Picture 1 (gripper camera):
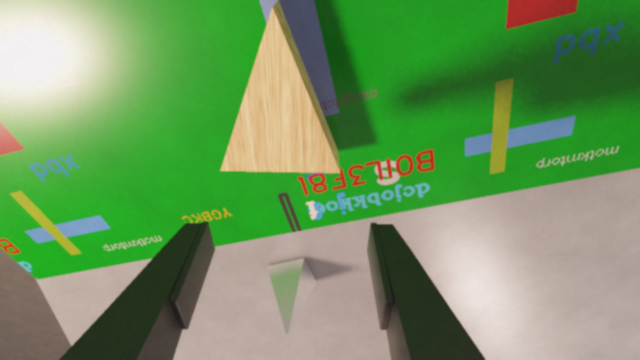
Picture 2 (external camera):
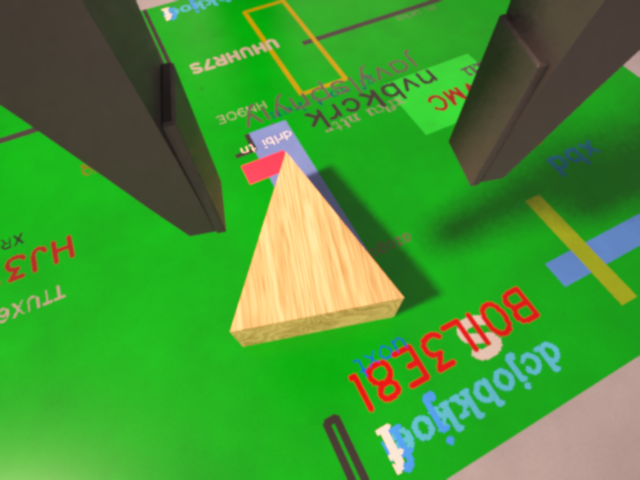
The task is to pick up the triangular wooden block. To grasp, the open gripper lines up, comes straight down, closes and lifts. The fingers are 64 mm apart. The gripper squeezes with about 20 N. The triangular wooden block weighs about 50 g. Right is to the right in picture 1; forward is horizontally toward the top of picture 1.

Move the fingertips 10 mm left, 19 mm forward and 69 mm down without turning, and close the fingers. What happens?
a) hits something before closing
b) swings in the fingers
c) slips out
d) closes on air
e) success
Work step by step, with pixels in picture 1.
Open fingertips: (220, 119) and (336, 120)
Their height above the table: 23 mm
Way in: clear.
The fingers overlap it by 3 mm from their tips.
Width at the pads: 51 mm
Once gripped, the pads press on it about 20° from head-on.
Weight: about 50 g
Center of mass: (280, 117), 3 mm horizontally from the middle of where it's gripped
The pads can hold that.
Answer: e

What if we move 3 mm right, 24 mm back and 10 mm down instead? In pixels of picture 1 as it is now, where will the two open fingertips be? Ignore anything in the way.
(233, 257) and (367, 257)

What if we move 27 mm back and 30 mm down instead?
(236, 232) and (356, 232)

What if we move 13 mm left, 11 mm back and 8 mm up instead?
(180, 268) and (337, 269)

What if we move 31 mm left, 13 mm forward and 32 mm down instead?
(158, 166) and (295, 167)
